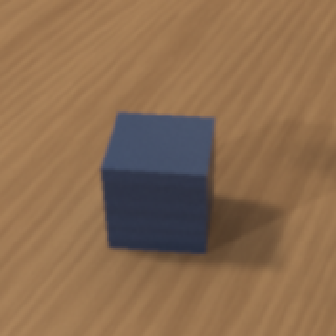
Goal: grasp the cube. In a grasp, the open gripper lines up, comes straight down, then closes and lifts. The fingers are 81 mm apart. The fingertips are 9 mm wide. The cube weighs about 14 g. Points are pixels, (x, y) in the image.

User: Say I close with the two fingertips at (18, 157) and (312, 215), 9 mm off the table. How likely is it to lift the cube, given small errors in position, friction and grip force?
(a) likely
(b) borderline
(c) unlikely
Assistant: a
